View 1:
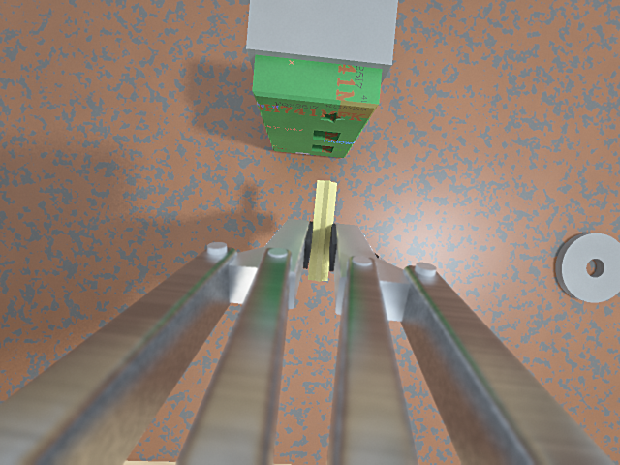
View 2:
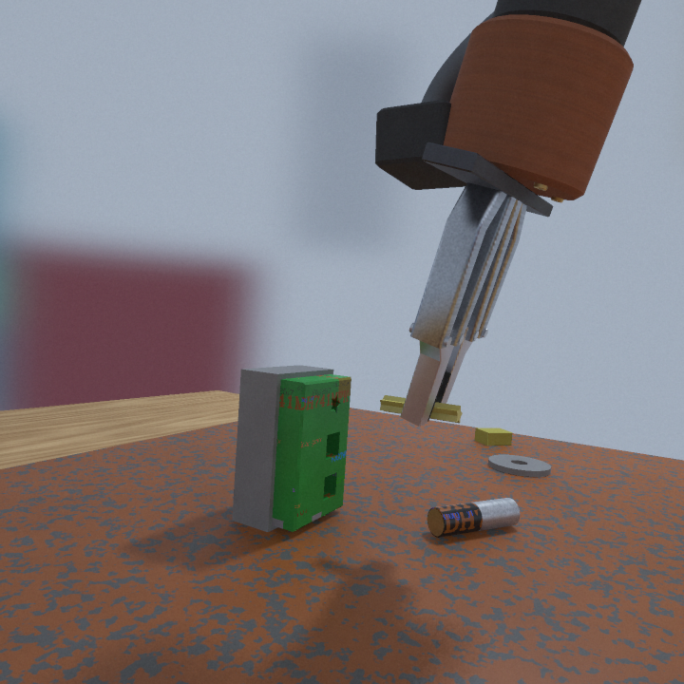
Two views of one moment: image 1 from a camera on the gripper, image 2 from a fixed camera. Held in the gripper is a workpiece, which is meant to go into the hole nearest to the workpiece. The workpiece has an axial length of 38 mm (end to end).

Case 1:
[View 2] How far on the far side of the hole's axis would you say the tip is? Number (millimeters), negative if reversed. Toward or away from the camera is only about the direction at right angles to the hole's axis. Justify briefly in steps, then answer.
View 2: tip at (383, 403), hole at (335, 404)
View 1: tip at (326, 182), hole at (331, 117)
Let g be the gap along the axis, d the offset away from view 2's camera, and s the offset downward in view 2
s ≈ -4.0 mm
In view 2 it looks 22.6 mm out along the axis: 0.86 g + 0.51 d = 22.6
In view 1 it looks 0.3 mm across the axis (right is positive): 0.97 d - 0.25 s = 0.3
Solving: g = 26.7 mm, d = -0.7 mm
=> -0.7
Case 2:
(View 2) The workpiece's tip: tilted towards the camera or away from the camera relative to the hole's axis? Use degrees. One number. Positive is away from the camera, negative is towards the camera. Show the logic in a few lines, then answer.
If it were straight, the workpiece would be seen about 64° from end-on
It's seen about 64° from end-on
Its tail end leans 64 - 64 = 0°
=> 0
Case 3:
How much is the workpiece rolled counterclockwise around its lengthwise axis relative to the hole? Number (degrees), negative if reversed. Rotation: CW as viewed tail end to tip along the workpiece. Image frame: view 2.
5
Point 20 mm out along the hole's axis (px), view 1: (326, 167)
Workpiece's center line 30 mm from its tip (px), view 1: (318, 258)
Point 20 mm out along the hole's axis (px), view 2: (370, 409)
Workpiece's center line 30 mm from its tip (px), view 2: (441, 412)
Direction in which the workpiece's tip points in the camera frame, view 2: [-0.85, -0.07, 0.52]
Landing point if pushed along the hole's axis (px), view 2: (336, 396)
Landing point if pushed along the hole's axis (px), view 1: (332, 113)
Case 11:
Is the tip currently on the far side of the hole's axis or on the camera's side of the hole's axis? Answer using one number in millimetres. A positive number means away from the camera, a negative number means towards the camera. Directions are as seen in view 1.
-4.0
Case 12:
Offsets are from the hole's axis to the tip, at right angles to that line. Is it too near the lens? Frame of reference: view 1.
Yes
